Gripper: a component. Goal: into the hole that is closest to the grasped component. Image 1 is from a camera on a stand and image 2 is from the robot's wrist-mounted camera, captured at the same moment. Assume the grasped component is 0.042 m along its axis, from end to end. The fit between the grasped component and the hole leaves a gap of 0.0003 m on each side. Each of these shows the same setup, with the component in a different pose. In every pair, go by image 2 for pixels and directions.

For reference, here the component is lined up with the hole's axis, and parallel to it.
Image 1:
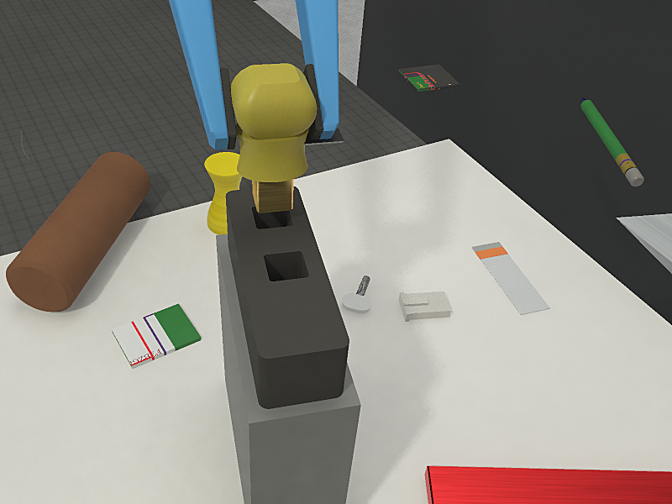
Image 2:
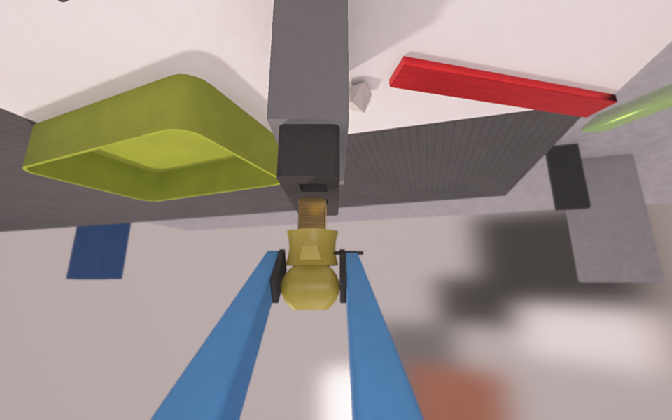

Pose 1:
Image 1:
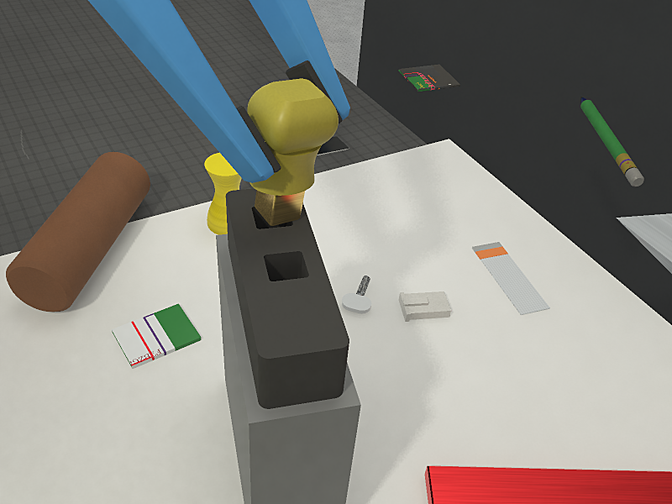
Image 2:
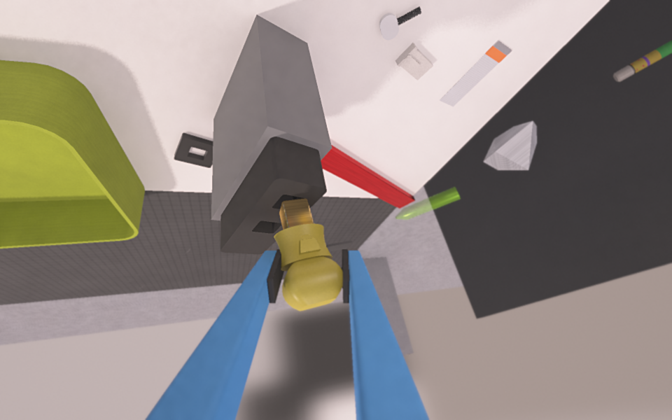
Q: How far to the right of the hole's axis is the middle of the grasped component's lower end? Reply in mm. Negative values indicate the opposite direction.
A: 1

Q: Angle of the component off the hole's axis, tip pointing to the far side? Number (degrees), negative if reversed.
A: -4

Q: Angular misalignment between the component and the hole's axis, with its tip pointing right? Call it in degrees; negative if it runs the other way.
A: -6

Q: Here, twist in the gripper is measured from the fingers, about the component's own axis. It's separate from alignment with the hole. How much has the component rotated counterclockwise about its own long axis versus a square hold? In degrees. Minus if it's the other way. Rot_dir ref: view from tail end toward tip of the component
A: -17

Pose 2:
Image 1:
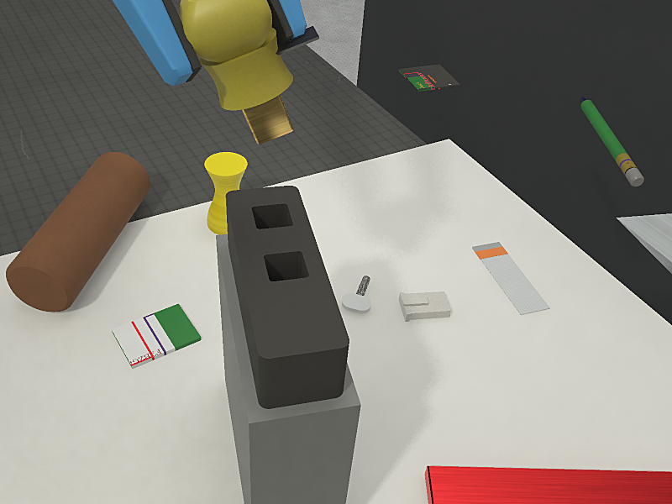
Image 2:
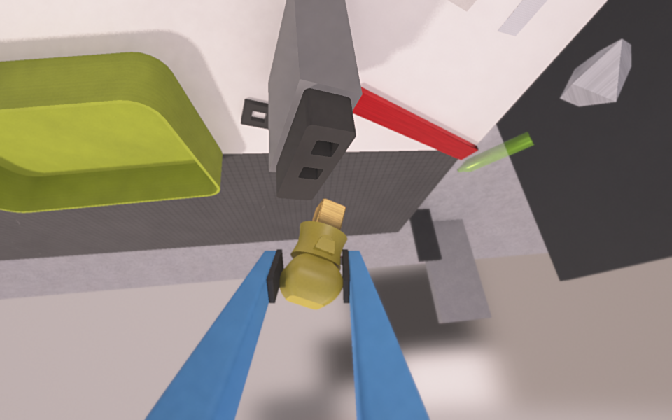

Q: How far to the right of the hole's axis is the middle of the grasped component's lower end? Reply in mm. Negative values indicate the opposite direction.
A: 0

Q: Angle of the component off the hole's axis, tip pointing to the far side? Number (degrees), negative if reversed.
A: 10

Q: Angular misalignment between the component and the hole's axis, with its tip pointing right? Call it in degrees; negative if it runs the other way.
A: 18

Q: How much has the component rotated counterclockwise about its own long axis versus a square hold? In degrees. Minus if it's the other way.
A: -22

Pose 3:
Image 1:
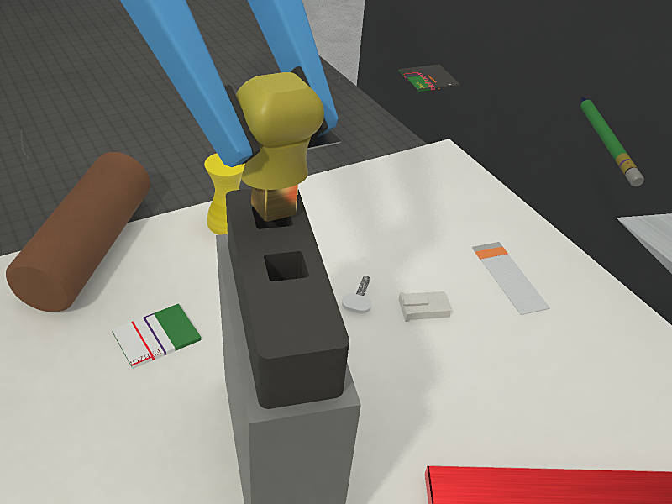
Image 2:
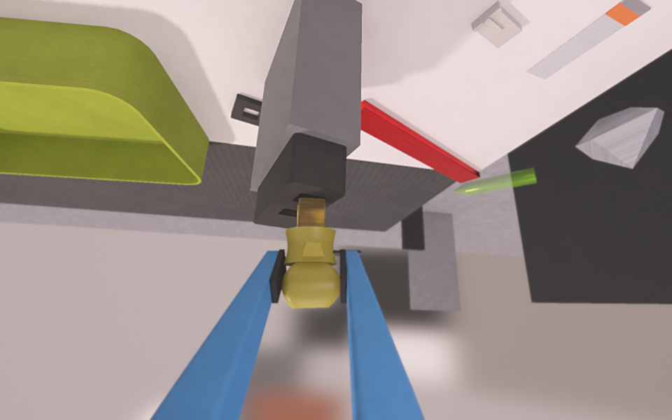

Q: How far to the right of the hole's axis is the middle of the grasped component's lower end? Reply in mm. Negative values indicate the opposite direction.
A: 1

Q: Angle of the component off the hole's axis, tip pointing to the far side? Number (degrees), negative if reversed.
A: 1

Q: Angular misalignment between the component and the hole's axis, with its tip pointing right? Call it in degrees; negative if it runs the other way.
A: -3

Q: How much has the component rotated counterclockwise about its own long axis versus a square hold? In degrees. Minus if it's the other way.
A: -11

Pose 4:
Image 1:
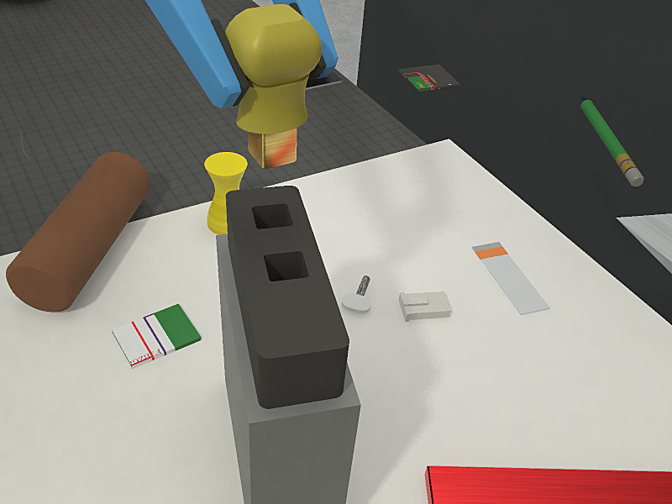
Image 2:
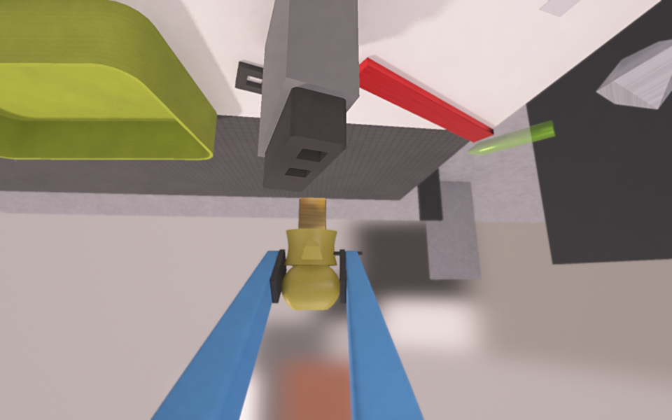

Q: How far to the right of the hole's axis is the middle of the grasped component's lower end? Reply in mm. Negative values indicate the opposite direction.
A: 1

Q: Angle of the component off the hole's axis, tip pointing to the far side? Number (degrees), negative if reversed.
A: 0

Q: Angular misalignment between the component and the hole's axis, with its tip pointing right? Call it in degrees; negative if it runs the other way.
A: 0

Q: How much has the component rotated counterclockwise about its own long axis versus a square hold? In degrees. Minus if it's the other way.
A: -7

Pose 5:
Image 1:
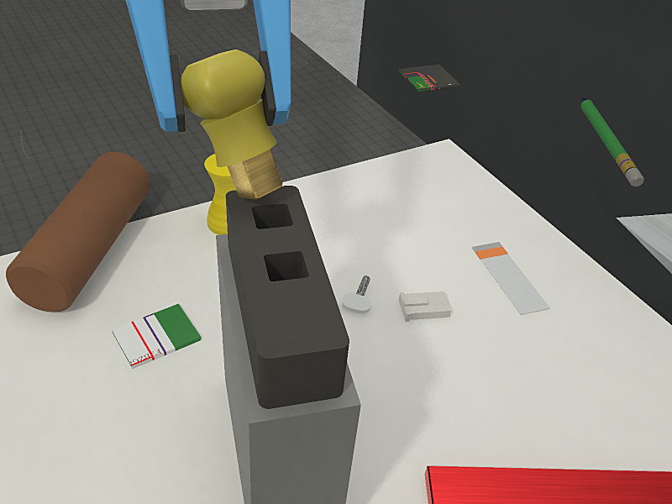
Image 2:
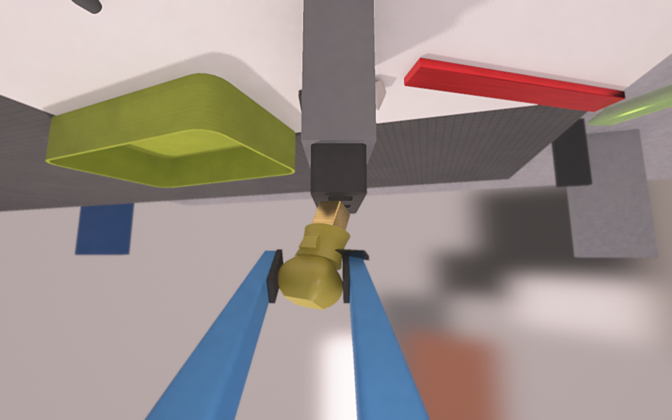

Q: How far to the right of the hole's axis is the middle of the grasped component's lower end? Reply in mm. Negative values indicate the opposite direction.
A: -2

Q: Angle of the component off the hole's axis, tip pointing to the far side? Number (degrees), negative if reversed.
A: 23

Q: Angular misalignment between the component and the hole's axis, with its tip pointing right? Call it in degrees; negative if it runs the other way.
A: 16

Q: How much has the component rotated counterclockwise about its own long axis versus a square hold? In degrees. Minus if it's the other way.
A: 27
